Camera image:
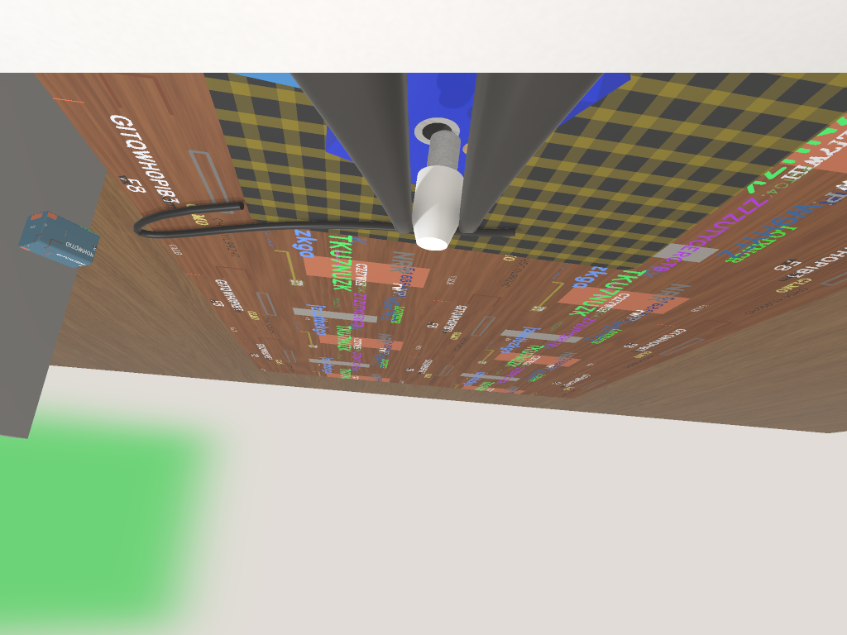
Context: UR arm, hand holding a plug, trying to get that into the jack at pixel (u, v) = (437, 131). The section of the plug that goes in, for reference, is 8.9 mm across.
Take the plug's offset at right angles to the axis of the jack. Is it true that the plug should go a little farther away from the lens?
Yes
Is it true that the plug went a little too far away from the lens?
No
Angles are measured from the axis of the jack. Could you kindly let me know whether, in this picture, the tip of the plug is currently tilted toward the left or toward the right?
The tip is tilted toward the right.
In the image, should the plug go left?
Yes
